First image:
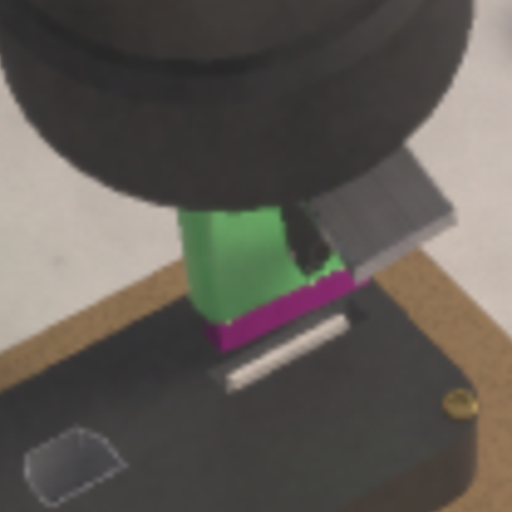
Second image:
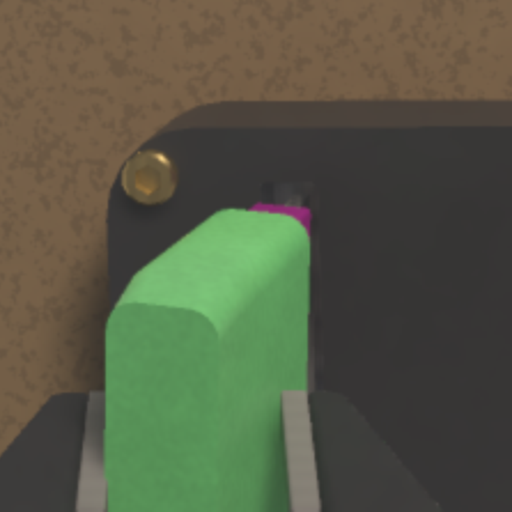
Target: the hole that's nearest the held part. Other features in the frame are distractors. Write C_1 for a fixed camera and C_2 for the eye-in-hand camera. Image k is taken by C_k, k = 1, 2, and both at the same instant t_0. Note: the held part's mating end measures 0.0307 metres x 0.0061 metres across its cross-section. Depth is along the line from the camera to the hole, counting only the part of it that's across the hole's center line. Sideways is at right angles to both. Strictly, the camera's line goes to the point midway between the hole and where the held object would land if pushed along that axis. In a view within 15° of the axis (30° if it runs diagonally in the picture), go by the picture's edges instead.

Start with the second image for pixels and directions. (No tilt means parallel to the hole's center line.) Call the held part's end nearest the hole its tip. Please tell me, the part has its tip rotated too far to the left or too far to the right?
Too far to the right.
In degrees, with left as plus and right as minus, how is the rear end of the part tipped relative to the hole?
+6.2°
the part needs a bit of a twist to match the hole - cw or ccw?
ccw
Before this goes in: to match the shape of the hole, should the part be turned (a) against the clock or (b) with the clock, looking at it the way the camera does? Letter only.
a
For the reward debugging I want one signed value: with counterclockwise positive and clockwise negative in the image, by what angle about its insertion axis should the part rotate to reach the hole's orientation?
3.4°
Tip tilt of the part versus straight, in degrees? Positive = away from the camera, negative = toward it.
-3.4°
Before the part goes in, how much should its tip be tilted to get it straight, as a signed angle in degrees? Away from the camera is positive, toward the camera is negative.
+3.4°
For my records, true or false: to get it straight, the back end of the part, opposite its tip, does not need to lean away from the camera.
True
